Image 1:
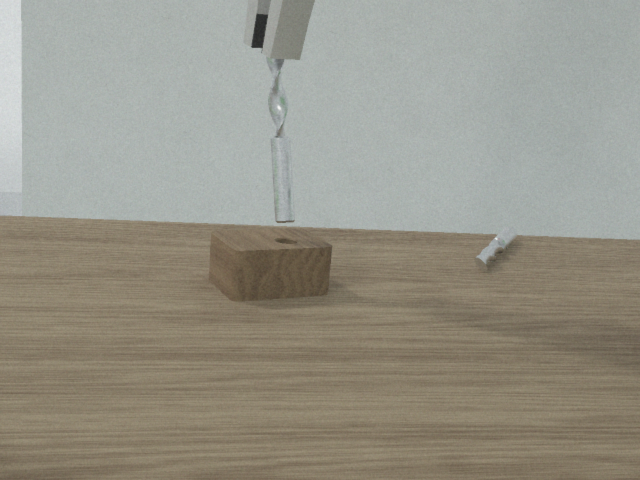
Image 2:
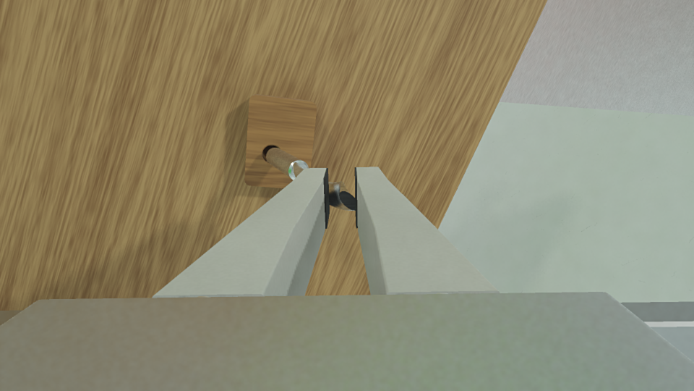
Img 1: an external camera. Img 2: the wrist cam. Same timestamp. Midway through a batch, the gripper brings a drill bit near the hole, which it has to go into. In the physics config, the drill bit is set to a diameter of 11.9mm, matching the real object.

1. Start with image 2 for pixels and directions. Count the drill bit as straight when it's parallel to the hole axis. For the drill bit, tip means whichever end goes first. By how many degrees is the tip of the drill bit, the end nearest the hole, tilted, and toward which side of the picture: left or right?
15° to the left

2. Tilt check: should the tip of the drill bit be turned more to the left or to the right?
right

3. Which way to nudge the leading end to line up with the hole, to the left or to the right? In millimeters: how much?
left, 2 mm

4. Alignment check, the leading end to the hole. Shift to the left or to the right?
left
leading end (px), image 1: (285, 222)
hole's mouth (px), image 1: (286, 240)
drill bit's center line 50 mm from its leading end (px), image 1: (280, 138)
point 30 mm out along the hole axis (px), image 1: (290, 191)
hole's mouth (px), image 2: (271, 154)
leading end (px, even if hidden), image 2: (274, 156)
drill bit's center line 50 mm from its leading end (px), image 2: (299, 170)
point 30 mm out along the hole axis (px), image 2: (272, 162)
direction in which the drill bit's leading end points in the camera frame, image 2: [-0.44, -0.25, 0.86]
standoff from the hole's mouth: 11 mm
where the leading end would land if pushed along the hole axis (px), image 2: (274, 153)
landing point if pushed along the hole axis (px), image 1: (284, 240)

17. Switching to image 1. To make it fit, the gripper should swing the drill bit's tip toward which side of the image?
Left
